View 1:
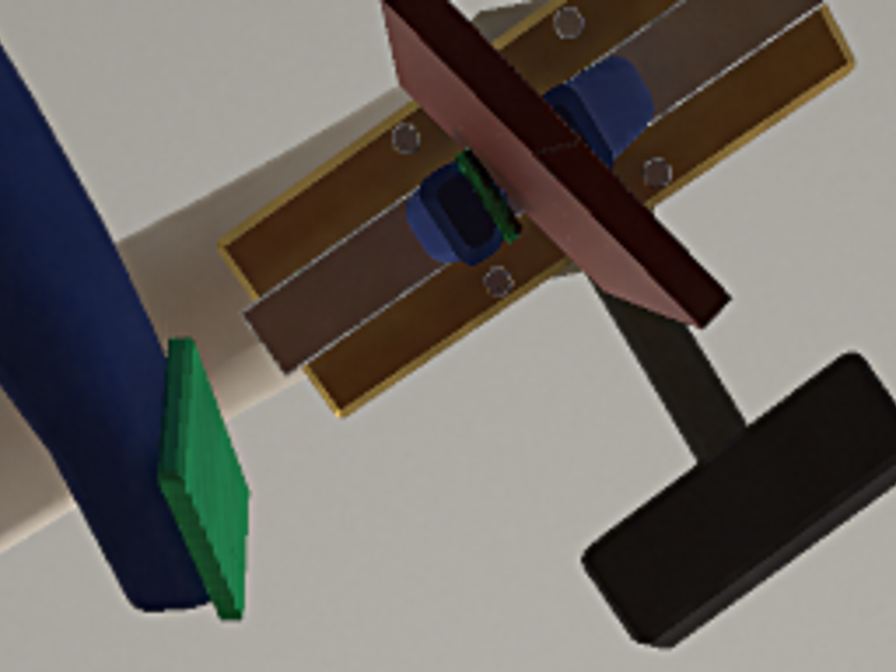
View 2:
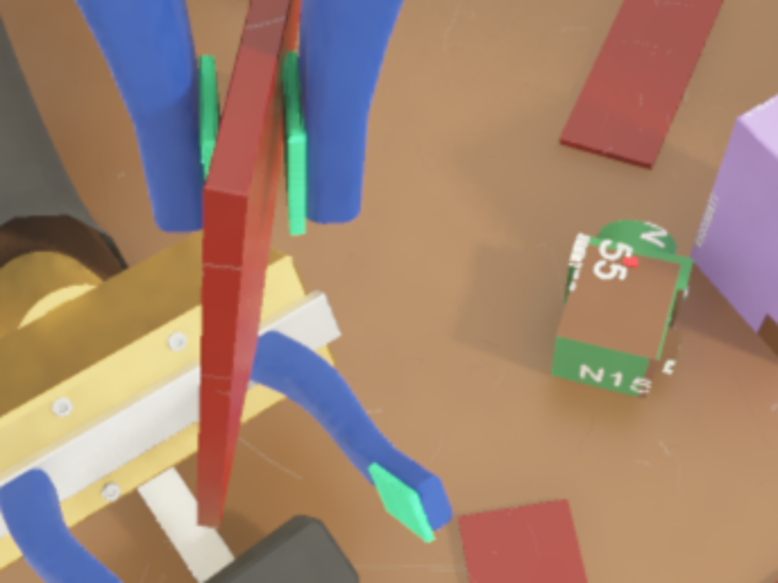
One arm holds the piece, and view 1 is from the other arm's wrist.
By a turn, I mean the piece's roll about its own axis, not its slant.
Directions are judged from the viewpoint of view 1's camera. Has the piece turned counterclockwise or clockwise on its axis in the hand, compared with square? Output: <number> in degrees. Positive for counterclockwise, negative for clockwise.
13
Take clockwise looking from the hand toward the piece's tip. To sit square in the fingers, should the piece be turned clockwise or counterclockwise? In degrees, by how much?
counterclockwise, 13°
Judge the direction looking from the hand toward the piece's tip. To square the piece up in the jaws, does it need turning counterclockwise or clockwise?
counterclockwise
